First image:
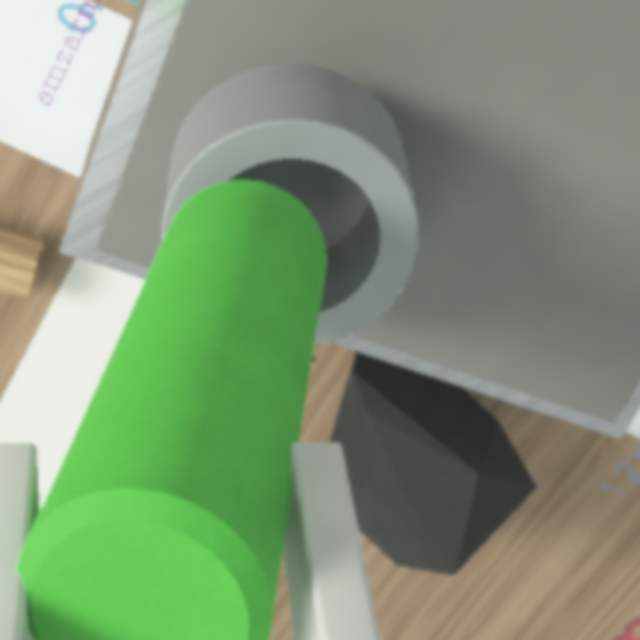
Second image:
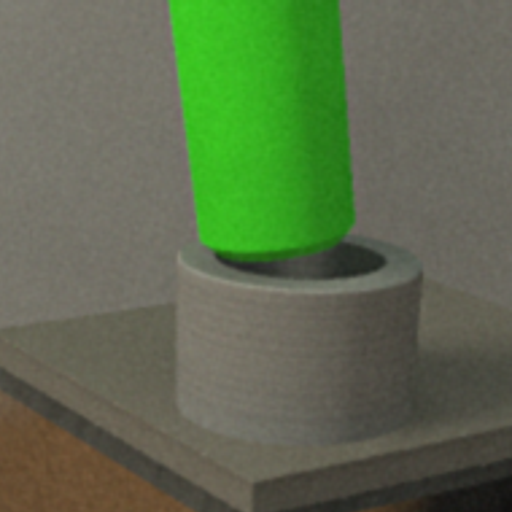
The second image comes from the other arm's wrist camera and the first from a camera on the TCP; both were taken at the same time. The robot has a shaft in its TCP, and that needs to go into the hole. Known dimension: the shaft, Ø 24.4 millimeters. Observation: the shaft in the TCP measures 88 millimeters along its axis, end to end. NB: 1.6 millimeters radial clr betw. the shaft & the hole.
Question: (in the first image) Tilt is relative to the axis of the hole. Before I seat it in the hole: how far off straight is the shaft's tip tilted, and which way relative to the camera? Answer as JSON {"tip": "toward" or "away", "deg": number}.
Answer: {"tip": "away", "deg": 6}
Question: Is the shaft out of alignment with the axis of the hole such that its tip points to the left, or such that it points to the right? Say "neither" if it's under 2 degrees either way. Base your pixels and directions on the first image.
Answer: right
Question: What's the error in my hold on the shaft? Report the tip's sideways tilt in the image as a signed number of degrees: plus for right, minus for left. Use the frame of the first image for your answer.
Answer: 6°
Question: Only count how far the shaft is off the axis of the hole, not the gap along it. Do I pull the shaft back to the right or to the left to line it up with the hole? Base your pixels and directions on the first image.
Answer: right
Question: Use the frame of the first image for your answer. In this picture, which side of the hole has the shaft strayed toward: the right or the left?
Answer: It has strayed toward the left.
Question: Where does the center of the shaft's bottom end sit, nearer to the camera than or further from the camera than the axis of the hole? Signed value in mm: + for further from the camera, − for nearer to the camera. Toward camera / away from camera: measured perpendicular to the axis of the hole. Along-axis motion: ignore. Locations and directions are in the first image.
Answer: 0
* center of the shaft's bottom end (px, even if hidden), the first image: (246, 251)
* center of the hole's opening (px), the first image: (289, 240)
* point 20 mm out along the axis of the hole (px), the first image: (292, 306)
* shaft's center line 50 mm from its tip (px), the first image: (198, 413)
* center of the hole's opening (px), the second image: (300, 257)
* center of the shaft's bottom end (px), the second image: (278, 241)
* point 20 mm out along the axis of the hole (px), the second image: (306, 123)
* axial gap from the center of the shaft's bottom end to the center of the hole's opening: 4 mm
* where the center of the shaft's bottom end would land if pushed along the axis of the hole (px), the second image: (277, 265)
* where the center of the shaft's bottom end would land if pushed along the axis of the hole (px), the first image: (246, 240)
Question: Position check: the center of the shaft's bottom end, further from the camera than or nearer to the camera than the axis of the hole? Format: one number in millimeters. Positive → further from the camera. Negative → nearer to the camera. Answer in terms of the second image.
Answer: -6
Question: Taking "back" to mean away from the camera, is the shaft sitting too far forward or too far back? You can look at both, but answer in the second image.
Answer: too far forward
